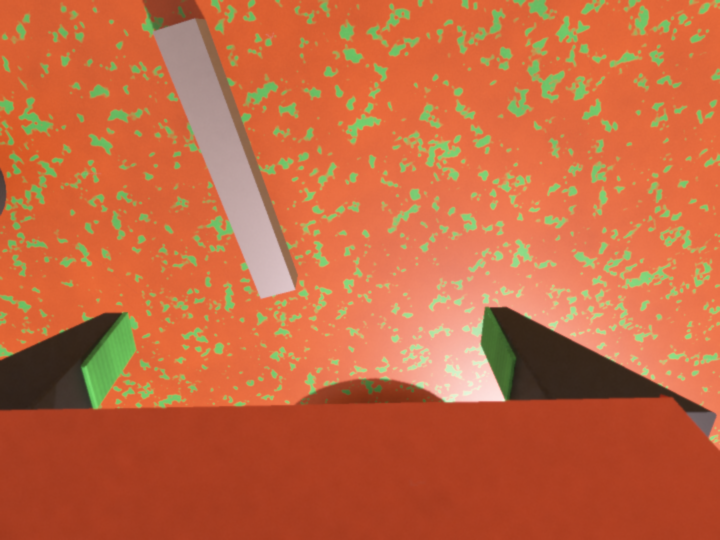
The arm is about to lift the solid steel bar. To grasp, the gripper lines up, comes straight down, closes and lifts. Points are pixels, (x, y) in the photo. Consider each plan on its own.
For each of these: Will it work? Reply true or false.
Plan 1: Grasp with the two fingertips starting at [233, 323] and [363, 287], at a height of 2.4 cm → false
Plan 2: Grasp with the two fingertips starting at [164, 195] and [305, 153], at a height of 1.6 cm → true
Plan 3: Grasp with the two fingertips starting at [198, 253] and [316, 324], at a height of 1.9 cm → false
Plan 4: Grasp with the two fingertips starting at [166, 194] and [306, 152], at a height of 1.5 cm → true
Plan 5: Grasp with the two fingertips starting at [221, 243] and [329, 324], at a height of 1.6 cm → false
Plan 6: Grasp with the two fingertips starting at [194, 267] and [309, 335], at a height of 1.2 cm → false
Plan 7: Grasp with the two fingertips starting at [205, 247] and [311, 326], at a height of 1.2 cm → false
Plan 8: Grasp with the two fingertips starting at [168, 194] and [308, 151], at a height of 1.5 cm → true
